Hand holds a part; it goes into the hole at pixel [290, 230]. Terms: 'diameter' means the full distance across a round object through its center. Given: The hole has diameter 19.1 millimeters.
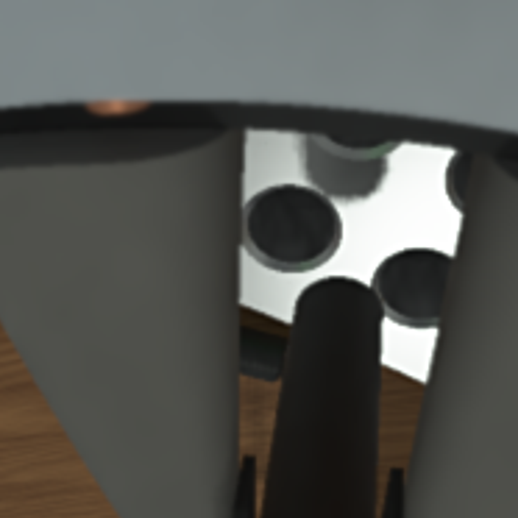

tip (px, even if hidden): (339, 306)
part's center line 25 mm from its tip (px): (330, 389)
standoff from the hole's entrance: 28 mm
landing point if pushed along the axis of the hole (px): (352, 237)
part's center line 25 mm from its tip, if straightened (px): (325, 387)
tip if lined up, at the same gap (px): (268, 298)
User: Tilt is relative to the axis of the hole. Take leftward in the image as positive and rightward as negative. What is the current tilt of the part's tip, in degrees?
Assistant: 2°
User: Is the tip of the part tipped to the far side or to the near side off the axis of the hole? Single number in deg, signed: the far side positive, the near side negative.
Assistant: 0
